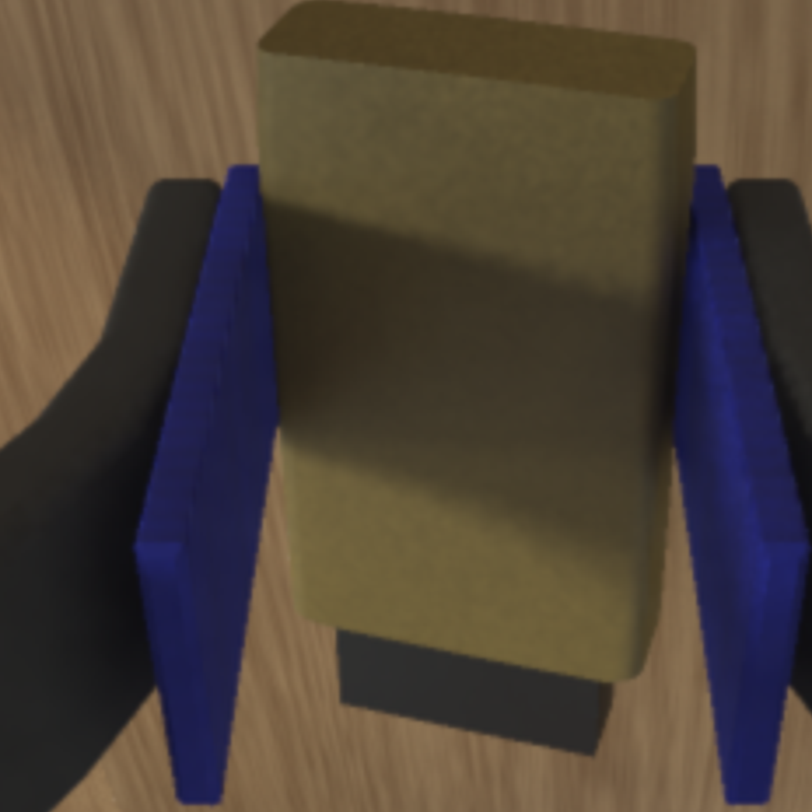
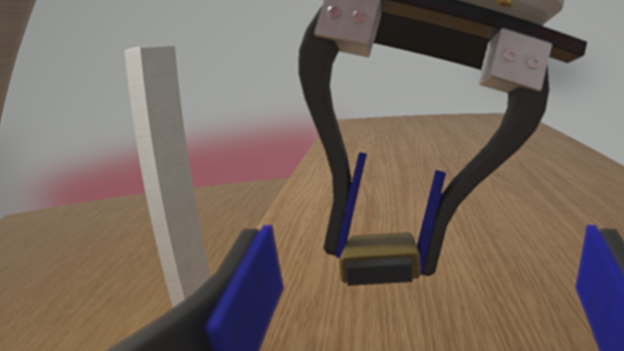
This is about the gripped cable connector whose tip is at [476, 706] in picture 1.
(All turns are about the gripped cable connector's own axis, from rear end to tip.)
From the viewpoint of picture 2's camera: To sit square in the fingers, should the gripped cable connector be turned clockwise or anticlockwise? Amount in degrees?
Clockwise, 16.4 degrees
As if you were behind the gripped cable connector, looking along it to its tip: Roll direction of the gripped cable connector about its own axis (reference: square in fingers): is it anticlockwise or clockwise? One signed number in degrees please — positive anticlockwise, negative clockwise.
-16.4
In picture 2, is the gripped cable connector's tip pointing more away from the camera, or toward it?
Toward
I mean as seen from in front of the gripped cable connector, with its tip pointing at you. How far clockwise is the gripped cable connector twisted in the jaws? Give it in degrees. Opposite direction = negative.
-16.4
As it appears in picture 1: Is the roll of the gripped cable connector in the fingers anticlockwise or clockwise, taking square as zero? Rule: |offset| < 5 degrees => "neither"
Clockwise
